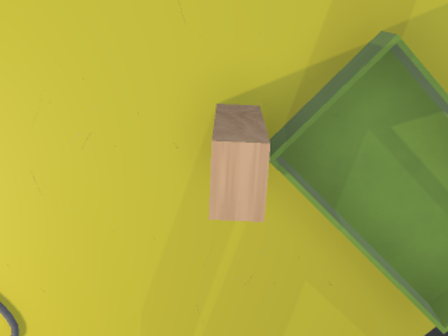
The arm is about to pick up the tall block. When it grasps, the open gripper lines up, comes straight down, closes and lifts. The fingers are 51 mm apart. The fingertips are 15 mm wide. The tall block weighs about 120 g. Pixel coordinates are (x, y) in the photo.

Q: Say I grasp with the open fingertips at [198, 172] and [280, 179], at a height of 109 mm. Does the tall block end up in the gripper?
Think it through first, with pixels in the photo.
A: Way in: clear.
The fingers overlap it by 15 mm from their tips.
Width at the pads: 34 mm
Once gripped, the pads press on it head-on.
Weight: about 120 g
Center of mass: [237, 155], 2 mm horizontally from the middle of where it's gripped
The pads can hold that.
Answer: Yes
